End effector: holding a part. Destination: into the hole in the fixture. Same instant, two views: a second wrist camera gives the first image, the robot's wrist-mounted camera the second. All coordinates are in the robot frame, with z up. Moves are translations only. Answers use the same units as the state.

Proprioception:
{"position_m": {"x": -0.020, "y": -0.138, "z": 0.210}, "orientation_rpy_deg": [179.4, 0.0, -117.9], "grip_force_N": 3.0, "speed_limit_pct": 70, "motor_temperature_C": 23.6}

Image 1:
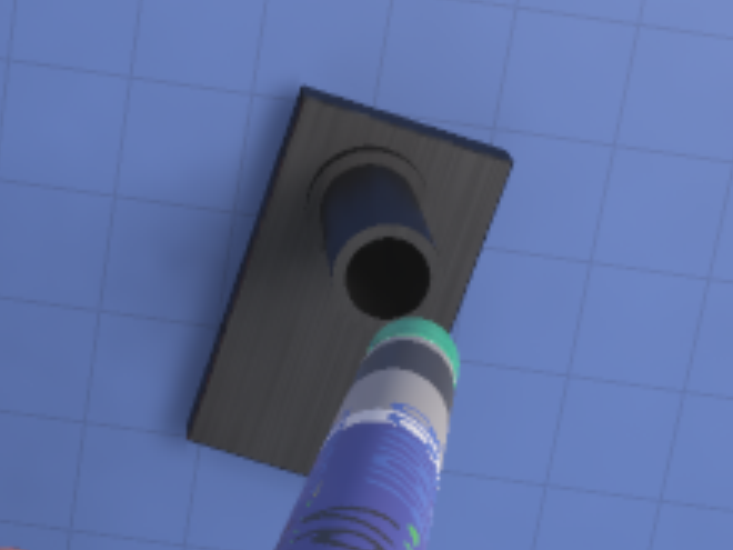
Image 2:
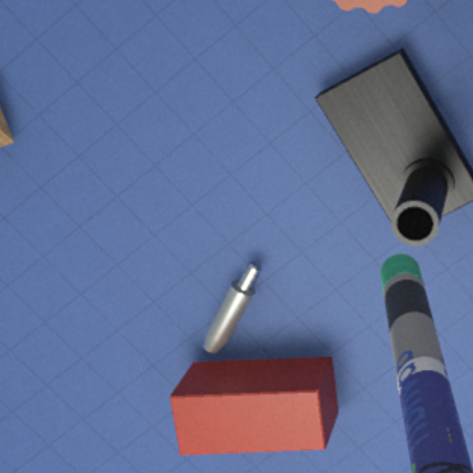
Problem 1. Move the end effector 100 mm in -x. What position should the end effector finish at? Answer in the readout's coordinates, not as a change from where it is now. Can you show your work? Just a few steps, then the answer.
Now at {"x": -0.020, "y": -0.138, "z": 0.210}
Move by {"x": -0.100, "y": 0.000, "z": 0.000}
x: -0.020 - 0.100 = -0.120
y: -0.138 + 0.000 = -0.138
z: 0.210 + 0.000 = 0.210
So: {"x": -0.120, "y": -0.138, "z": 0.210}
